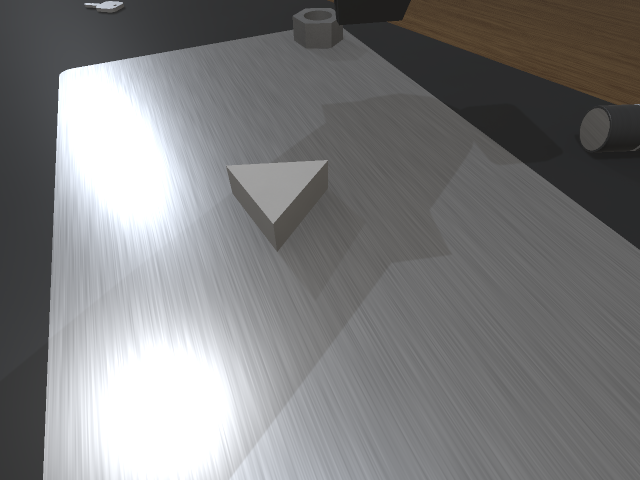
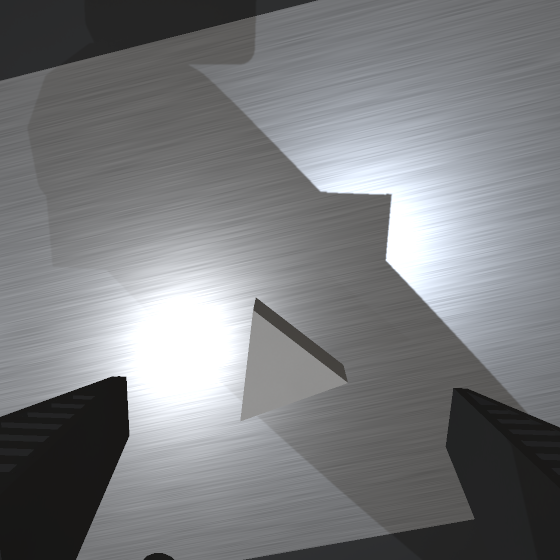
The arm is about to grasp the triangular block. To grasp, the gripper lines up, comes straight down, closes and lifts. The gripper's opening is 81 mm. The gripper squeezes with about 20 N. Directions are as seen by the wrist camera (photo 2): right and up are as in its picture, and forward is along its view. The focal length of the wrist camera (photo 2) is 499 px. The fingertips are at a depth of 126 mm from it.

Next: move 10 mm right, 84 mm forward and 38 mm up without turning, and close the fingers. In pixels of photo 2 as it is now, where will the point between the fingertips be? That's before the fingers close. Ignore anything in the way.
(309, 268)

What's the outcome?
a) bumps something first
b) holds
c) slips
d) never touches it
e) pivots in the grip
d
